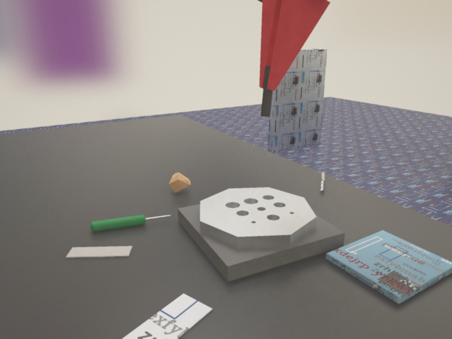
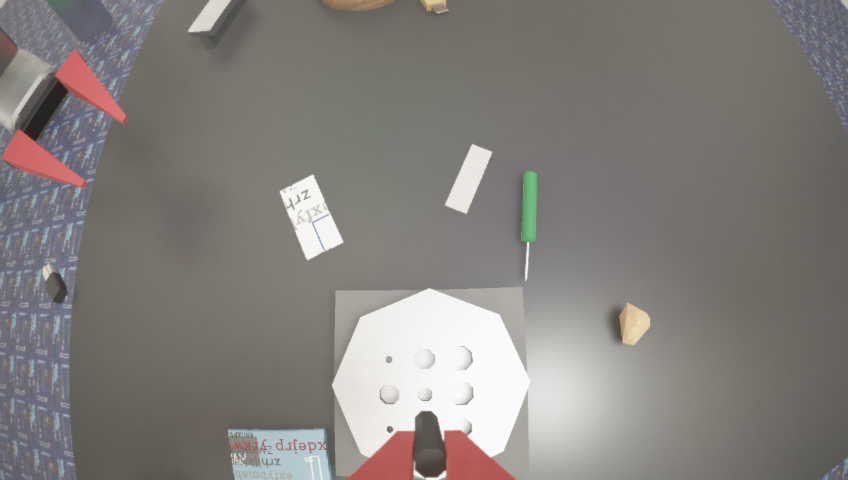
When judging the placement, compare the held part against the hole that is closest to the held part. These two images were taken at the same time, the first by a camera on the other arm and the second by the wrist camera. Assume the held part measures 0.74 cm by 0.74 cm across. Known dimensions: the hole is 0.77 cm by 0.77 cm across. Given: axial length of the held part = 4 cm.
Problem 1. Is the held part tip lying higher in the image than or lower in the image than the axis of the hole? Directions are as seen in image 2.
lower

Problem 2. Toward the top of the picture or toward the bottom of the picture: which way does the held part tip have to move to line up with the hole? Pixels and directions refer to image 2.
up

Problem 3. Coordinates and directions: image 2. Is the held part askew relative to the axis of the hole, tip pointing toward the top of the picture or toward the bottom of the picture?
up

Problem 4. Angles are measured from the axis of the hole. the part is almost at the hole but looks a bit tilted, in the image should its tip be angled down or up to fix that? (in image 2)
its tip should be angled down.
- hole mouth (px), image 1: [261, 208]
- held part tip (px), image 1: [265, 116]
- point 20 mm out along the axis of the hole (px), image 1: [261, 188]
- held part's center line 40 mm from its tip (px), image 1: [270, 66]
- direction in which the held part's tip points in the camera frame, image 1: [-0.07, 0.96, 0.26]
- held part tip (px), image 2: [426, 421]
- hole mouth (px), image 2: [425, 394]
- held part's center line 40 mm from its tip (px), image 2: [430, 463]
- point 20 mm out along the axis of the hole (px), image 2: [425, 397]
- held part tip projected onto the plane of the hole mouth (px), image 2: [426, 398]
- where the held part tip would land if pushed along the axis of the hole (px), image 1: [263, 208]
